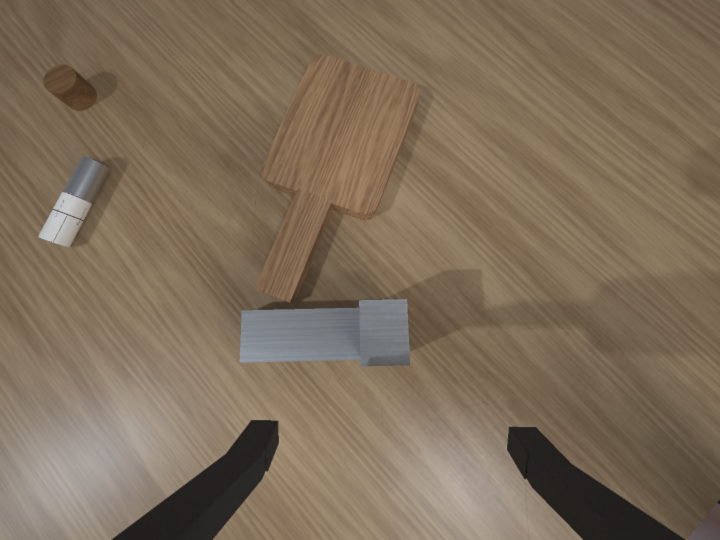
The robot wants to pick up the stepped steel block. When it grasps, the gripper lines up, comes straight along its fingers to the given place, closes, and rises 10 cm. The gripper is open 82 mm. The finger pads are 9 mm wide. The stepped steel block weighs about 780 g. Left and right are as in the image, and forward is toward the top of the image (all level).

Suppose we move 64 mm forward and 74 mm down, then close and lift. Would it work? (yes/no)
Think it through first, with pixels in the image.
Open fingertips: [314, 285] and [450, 288]
Their height above the table: 37 mm
Way in: clear.
The fingers overlap it by 32 mm from their tips.
They meet a corner or a slope.
That's too steep for friction to hold.
Answer: no

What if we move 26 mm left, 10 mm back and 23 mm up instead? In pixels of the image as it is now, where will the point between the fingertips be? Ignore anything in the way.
[309, 494]

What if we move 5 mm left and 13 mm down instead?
[376, 425]

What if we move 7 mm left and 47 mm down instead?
[371, 407]

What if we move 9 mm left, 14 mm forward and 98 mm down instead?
[366, 369]

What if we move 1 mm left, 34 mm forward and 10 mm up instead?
[388, 339]

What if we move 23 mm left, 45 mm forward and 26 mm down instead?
[336, 313]

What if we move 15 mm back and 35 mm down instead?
[387, 447]
